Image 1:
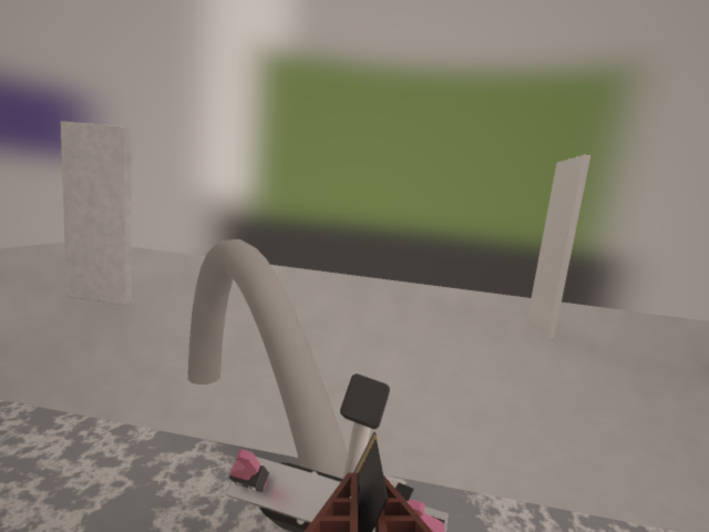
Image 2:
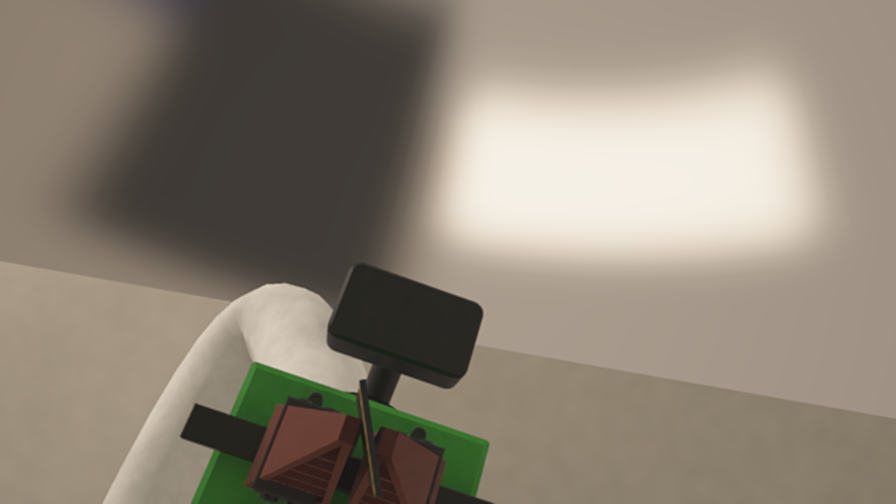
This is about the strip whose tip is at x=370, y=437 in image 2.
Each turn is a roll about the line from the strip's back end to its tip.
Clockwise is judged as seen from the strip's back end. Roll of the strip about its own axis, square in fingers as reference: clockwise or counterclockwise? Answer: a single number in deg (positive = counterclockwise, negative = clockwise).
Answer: -28

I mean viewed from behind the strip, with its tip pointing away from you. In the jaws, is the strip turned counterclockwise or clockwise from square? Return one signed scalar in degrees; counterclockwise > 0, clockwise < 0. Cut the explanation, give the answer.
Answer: -28

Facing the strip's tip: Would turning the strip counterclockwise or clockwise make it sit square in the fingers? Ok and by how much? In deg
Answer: clockwise, 28°
